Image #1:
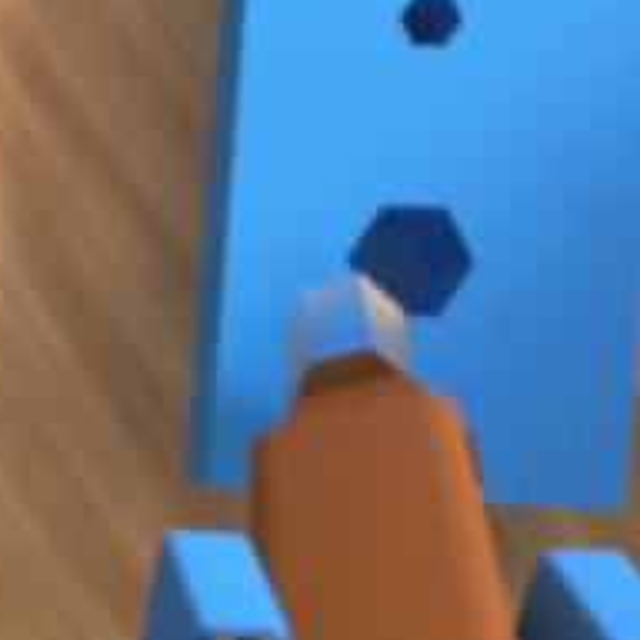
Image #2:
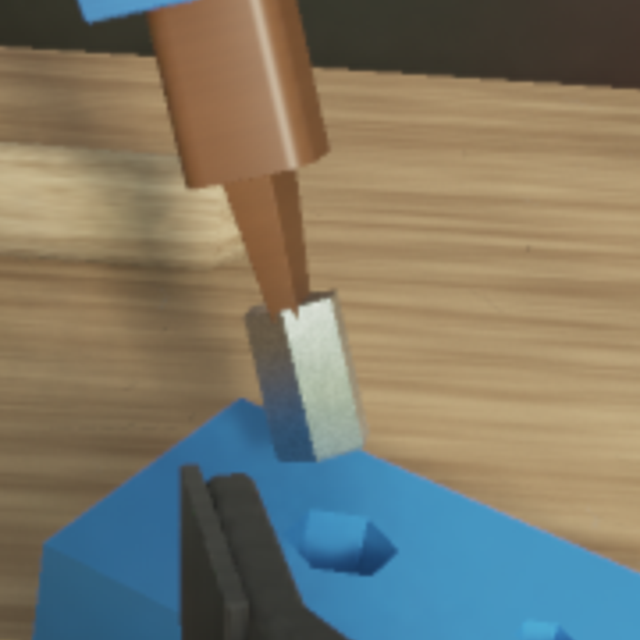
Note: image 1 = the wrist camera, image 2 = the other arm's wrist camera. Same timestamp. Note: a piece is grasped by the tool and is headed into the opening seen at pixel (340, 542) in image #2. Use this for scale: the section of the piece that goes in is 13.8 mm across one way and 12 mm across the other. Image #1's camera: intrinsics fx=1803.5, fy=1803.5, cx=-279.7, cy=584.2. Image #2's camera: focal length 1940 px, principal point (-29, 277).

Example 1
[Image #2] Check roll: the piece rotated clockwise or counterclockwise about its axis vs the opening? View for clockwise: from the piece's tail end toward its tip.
counterclockwise
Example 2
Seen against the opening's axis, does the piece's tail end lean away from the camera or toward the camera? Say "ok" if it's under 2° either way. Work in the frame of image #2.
away
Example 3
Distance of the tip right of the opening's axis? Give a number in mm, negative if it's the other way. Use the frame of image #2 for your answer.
-4.5
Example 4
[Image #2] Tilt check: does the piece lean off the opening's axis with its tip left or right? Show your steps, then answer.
Tip at (324, 449)
50 mm back along its center line: (241, 92)
If it were straight, that would be at (388, 114)
The difference has a component of 154.1 px left
At about 7.82 px/mm, that's 154.1 / 7.82 = 19.7 mm
Its tail end leans asin(19.7 / 50) = 23° that way, so its tip points right
Final answer: right
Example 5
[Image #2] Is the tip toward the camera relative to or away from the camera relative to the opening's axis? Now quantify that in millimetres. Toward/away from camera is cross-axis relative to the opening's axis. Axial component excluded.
11.6 mm away
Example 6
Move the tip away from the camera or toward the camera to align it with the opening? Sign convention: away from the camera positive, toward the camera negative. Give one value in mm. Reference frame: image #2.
-11.6
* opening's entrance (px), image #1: (410, 261)
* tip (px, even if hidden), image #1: (341, 324)
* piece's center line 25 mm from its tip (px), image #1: (354, 420)
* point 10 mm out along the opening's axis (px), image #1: (434, 252)
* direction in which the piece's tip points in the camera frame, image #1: [0.23, -0.53, 0.82]
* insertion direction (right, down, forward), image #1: [0.10, -0.07, 0.99]
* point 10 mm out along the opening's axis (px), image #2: (353, 480)
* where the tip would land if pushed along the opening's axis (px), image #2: (316, 488)
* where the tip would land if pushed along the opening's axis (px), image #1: (328, 328)
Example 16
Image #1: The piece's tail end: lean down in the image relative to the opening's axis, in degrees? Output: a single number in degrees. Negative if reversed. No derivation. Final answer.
28
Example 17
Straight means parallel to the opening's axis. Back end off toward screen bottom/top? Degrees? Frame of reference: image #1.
Toward screen bottom, 28°
